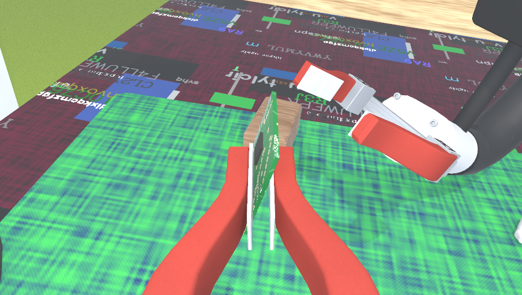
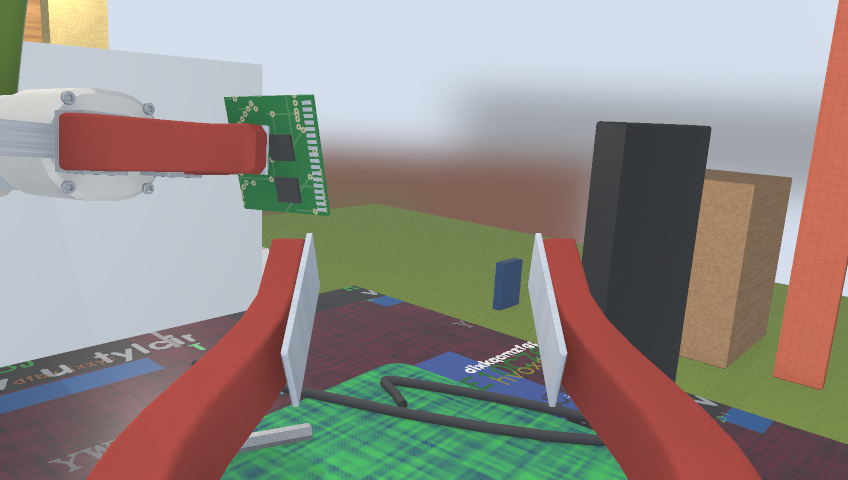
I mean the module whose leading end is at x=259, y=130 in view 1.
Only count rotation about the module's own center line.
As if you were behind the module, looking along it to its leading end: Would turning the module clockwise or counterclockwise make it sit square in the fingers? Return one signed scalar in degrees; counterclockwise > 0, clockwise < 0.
16

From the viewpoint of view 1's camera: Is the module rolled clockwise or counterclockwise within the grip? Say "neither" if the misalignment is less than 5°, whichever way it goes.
clockwise

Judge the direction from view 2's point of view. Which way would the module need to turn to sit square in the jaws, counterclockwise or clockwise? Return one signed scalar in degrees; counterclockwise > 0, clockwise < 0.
-16
